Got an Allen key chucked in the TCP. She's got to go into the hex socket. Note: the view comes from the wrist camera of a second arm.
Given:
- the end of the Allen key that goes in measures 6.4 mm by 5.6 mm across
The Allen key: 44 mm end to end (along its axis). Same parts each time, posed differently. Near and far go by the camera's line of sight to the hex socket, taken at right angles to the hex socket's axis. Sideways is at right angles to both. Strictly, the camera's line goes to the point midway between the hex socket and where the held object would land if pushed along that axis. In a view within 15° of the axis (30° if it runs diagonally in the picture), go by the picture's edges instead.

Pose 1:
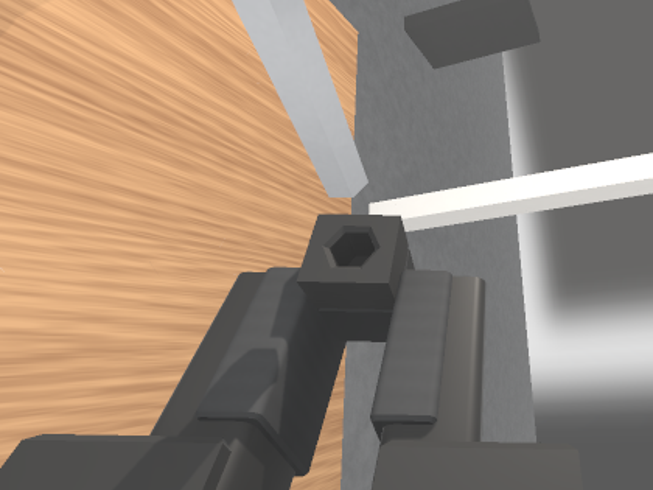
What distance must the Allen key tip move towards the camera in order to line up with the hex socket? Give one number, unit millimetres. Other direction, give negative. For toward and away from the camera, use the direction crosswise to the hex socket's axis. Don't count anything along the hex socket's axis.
5
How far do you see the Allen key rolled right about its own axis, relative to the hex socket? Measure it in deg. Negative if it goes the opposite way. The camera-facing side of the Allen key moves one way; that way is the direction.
0

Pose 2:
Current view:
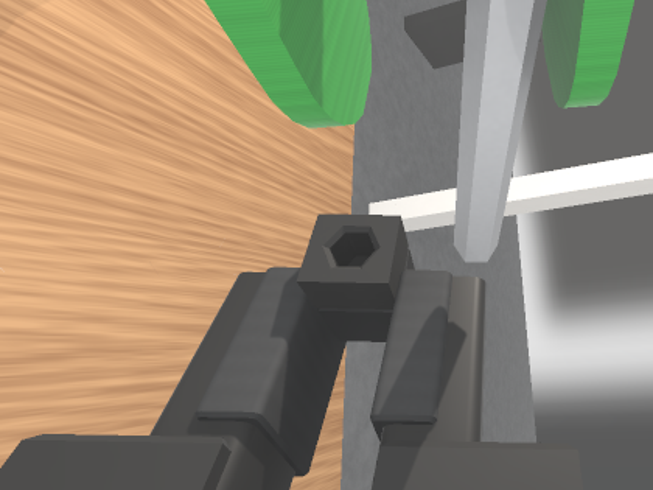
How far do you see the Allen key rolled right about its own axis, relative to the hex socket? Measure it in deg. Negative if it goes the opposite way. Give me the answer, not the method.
4
